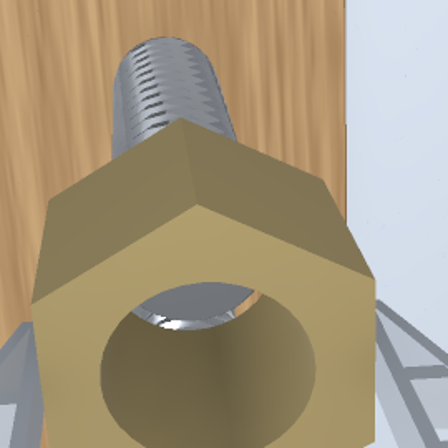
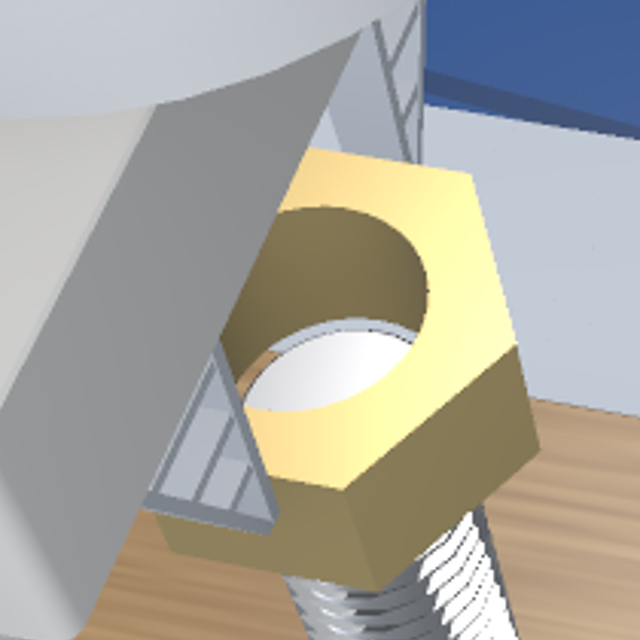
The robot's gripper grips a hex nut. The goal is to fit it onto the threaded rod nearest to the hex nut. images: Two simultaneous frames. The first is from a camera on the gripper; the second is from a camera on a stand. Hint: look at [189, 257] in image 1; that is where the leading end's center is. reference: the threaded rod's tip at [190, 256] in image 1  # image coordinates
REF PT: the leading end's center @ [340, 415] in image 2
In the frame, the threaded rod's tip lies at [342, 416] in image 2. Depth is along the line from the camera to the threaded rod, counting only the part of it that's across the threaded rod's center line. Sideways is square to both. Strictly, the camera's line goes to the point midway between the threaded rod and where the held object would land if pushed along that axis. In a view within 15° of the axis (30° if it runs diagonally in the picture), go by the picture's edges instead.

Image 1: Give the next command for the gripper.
It's lined up and straight, so guide it straight on.
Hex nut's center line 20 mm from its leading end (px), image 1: [207, 372]
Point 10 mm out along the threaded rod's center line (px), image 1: [198, 307]
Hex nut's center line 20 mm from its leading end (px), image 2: [304, 308]
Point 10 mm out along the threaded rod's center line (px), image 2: [324, 363]
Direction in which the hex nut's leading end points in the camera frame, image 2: [0.01, 0.64, 0.77]
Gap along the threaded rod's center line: 0 mm
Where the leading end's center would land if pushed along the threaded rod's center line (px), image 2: [341, 416]
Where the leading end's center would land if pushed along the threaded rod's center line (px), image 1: [189, 256]
